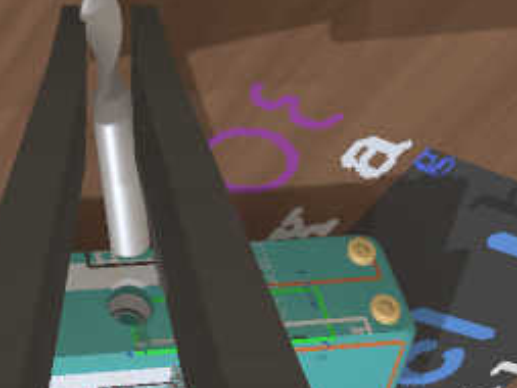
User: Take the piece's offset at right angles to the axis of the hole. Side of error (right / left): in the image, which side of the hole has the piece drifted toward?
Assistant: Left
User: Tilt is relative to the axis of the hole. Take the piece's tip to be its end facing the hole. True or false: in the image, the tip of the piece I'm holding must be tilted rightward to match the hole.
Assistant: False
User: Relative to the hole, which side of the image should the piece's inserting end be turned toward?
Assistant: Left
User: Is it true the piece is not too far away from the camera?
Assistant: No
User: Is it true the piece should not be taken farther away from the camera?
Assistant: Yes
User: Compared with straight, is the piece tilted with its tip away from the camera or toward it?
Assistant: It's tilted with its tip toward the camera.
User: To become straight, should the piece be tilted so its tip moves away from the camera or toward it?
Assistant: It should be tilted so its tip moves away from the camera.
